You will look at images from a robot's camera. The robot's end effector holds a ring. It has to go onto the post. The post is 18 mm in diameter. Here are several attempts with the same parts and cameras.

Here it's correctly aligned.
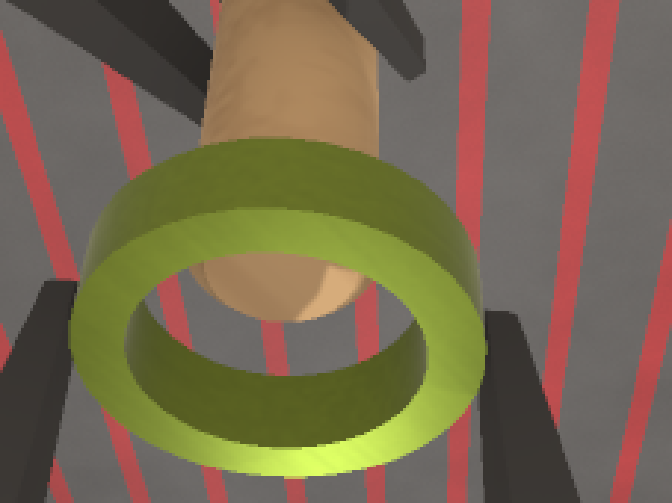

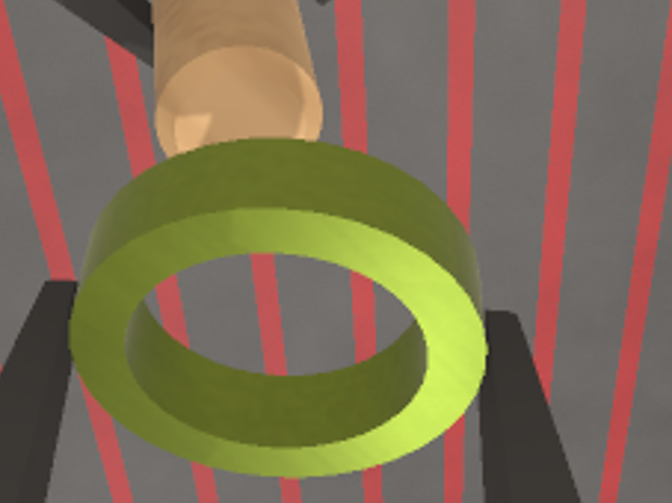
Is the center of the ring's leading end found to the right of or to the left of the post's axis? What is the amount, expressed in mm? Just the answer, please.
right, 1.7 mm
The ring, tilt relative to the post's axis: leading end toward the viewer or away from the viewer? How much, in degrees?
toward, 7 deg
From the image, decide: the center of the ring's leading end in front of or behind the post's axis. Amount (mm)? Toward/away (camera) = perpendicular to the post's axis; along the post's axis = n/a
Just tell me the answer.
behind, 0.8 mm

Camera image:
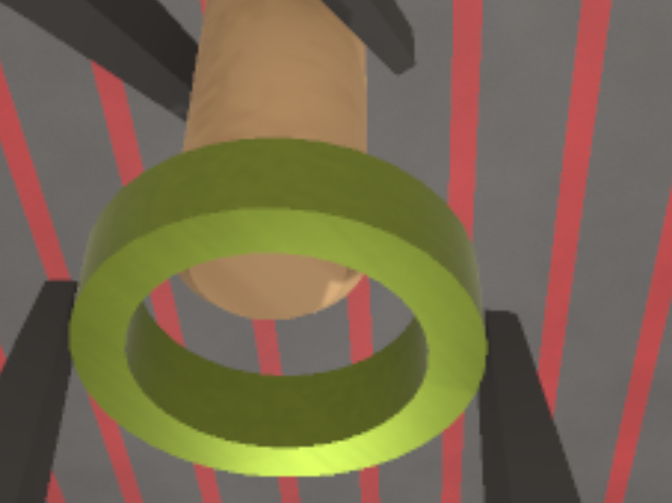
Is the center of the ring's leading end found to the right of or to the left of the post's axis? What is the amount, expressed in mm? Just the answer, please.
right, 1.2 mm
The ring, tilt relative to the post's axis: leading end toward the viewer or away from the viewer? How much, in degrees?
0 deg
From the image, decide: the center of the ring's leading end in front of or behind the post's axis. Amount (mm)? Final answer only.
behind, 1.9 mm

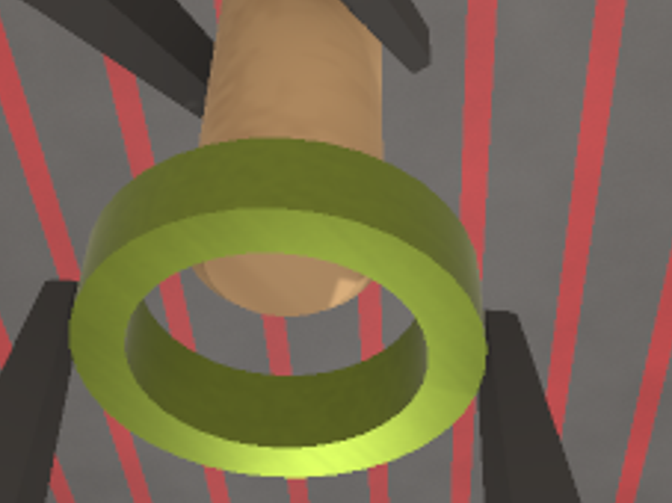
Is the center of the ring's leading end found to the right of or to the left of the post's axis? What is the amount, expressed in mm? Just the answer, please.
0.0 mm
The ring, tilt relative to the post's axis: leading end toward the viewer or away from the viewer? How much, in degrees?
0 deg
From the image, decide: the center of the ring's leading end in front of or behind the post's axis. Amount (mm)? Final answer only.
behind, 1.9 mm

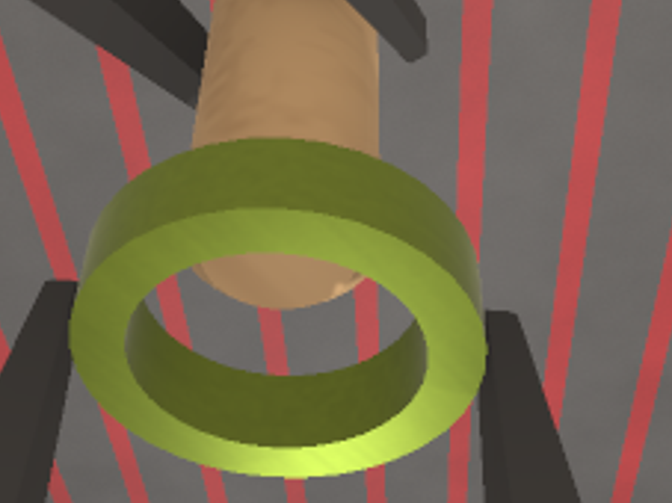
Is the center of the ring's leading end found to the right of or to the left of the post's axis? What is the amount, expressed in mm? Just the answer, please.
right, 0.4 mm
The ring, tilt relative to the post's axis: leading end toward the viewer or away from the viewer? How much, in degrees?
0 deg
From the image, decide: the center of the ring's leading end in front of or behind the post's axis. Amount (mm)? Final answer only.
behind, 3.6 mm

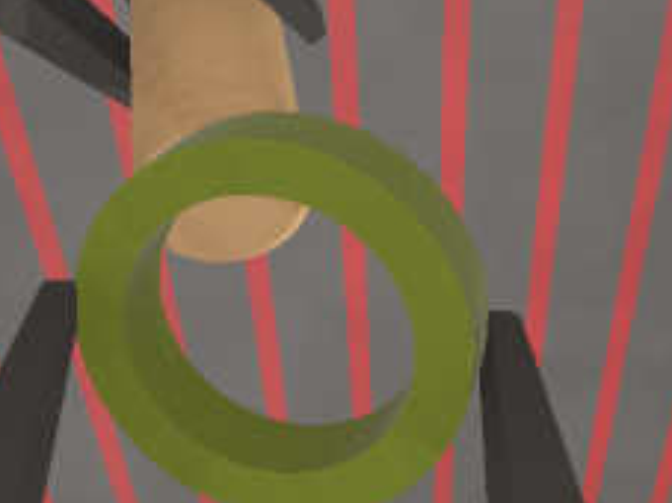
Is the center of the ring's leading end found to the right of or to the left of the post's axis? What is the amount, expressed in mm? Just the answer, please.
right, 5.2 mm
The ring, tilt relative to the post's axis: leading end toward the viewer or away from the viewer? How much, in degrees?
away, 23 deg
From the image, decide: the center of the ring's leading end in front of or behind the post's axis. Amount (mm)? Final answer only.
in front, 0.6 mm

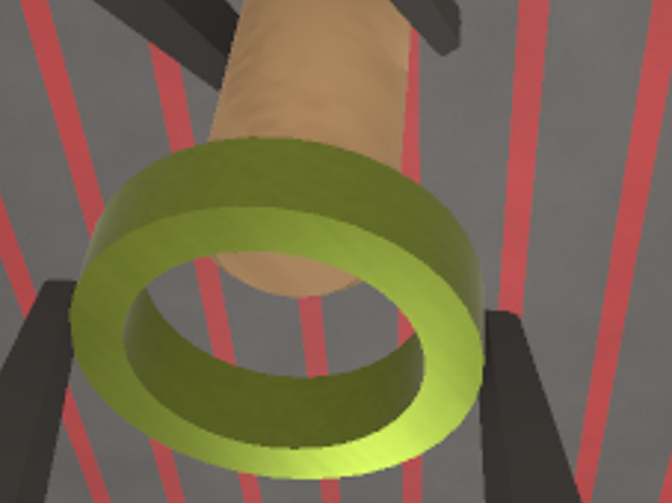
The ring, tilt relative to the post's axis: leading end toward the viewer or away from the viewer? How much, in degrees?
0 deg
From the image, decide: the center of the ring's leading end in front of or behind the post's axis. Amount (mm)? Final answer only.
behind, 5.5 mm

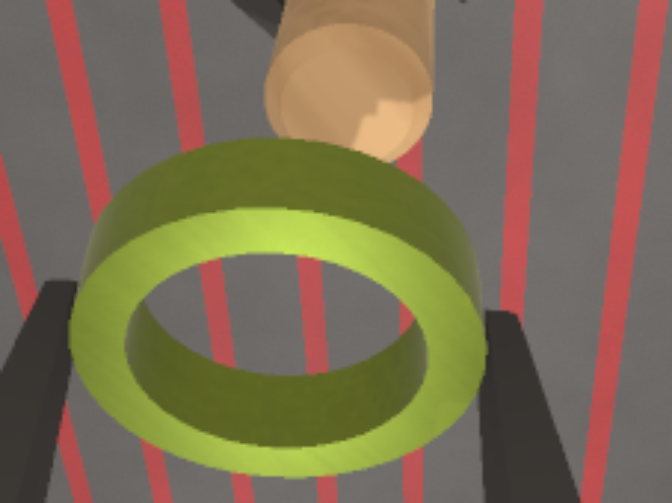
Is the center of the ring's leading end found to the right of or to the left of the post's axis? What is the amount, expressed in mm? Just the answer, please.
left, 3.7 mm
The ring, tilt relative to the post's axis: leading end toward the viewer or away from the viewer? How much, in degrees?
toward, 8 deg
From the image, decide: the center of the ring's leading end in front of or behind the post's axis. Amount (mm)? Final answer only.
behind, 3.4 mm
